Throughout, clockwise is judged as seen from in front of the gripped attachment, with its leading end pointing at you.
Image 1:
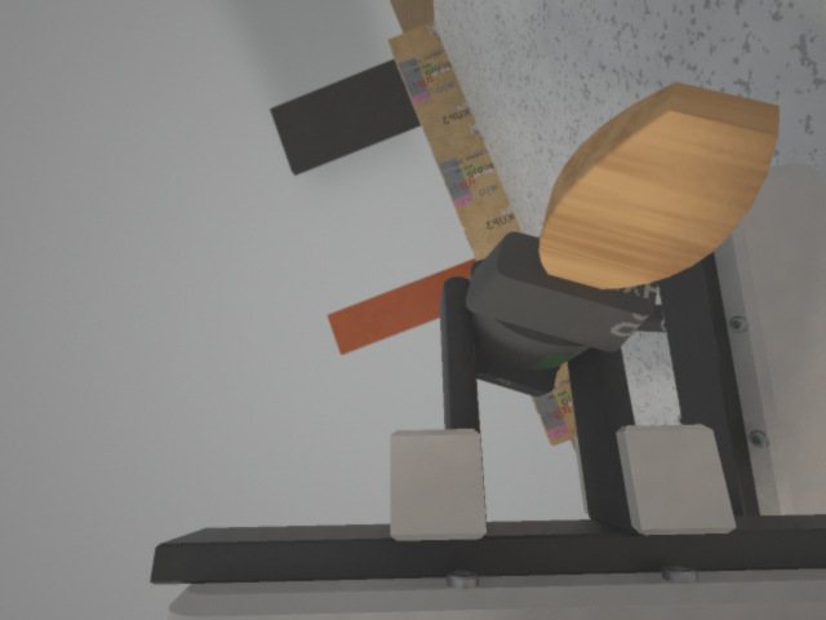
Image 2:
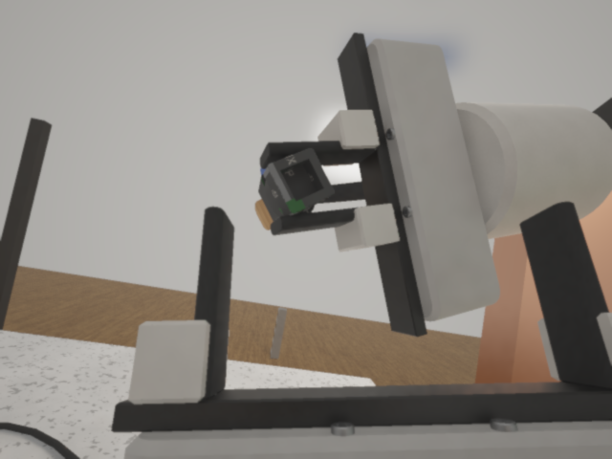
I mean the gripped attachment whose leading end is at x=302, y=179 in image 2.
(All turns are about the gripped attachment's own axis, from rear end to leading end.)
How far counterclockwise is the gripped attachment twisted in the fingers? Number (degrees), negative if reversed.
18.3
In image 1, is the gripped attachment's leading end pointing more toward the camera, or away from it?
away
